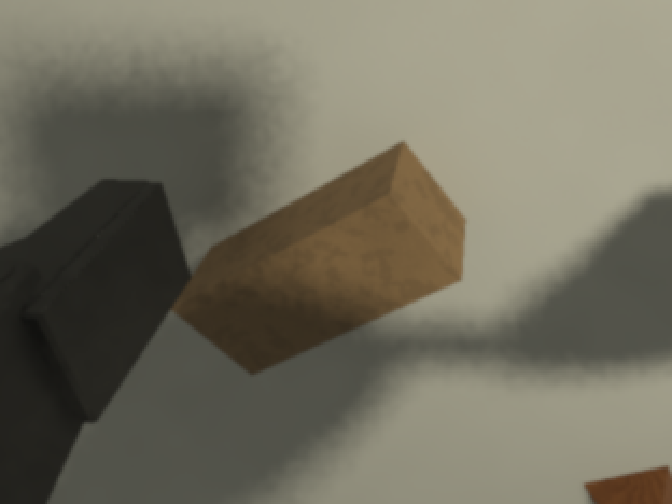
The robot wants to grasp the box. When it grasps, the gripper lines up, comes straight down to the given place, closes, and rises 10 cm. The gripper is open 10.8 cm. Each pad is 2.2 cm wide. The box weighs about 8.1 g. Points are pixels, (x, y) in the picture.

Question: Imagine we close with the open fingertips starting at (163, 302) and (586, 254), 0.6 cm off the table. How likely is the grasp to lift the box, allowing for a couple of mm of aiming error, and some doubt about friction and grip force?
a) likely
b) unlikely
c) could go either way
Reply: c
